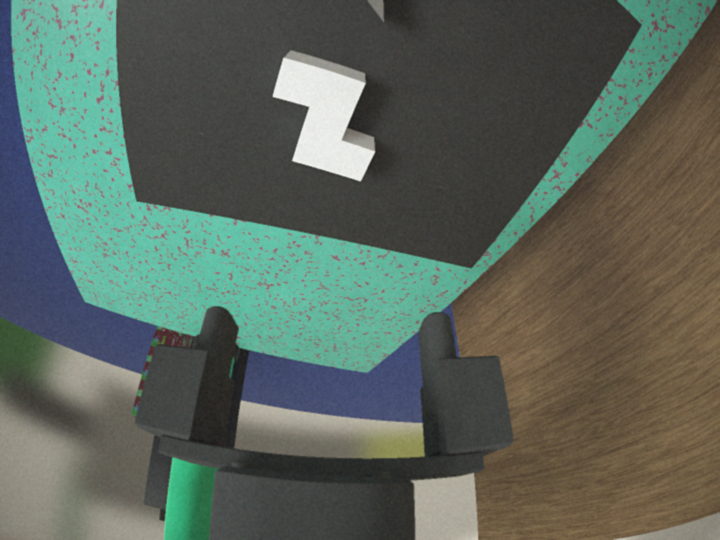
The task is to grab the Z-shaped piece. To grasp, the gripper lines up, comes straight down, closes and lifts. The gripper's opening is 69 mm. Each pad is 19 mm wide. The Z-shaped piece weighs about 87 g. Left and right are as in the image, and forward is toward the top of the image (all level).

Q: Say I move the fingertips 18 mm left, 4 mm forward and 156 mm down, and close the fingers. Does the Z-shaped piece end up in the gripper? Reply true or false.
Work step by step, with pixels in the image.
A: Open fingertips: (271, 123) and (367, 122)
Their height above the table: 29 mm
Way in: clear.
Between the pads: nothing. They close 4 mm short of it.
Answer: false

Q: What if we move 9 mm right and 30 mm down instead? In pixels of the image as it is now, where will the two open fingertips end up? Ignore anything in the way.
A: (272, 257) and (433, 261)

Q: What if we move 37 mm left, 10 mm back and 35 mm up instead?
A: (145, 399) and (314, 422)

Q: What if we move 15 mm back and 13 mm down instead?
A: (252, 308) and (411, 312)

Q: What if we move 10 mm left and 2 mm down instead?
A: (215, 312) and (394, 318)
